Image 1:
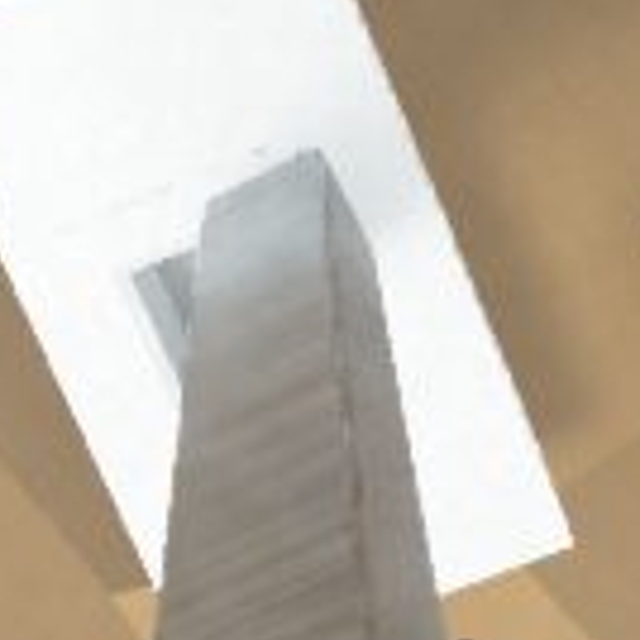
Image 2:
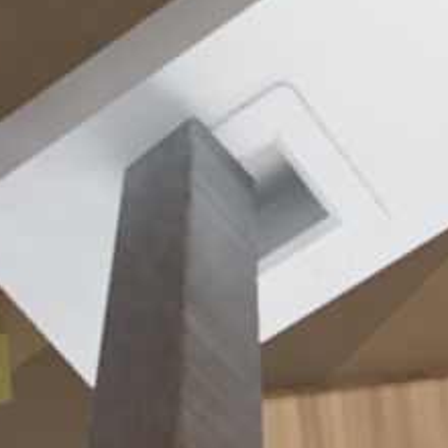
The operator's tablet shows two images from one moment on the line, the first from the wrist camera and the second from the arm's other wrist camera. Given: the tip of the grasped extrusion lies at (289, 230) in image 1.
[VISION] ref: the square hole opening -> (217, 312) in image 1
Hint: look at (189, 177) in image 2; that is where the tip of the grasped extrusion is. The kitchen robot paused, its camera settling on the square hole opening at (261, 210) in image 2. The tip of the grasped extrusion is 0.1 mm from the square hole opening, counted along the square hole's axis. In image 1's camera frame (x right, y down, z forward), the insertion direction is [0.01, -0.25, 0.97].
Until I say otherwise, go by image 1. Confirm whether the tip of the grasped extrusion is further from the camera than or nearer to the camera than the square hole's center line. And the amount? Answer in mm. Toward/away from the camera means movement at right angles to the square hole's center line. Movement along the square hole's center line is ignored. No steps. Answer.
Nearer, 9.9 mm

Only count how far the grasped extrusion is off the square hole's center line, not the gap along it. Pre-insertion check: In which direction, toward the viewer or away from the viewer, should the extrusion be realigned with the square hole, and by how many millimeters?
Away from the viewer, 9.9 mm

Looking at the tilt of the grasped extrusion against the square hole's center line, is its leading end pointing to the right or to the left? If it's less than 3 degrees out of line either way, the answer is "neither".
neither

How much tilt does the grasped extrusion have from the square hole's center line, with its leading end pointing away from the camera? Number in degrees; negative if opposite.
0
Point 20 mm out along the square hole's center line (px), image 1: (213, 371)
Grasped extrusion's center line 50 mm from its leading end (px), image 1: (295, 382)
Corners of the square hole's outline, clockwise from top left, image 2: (192, 199), (274, 145), (331, 220), (250, 271)
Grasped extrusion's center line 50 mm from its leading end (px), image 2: (180, 342)
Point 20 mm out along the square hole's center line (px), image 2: (264, 270)
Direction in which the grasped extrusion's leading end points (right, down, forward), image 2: [0.00, -0.49, 0.87]
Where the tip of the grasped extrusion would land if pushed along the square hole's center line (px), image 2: (189, 176)
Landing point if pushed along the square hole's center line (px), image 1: (289, 230)
